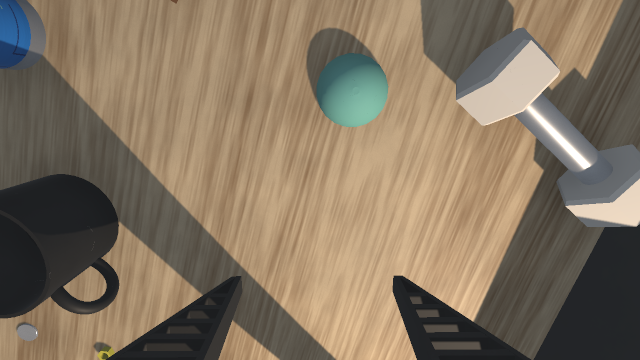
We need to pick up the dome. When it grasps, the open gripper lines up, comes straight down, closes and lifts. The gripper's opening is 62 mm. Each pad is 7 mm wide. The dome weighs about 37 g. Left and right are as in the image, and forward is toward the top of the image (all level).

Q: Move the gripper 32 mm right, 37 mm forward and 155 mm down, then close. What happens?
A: The fingers miss it, and close on air.
